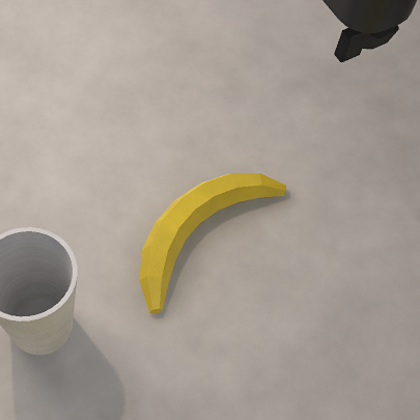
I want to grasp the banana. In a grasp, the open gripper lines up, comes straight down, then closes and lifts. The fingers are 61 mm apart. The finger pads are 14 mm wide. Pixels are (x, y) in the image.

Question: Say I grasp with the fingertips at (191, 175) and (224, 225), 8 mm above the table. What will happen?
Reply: It's held firmly, and lifts cleanly.
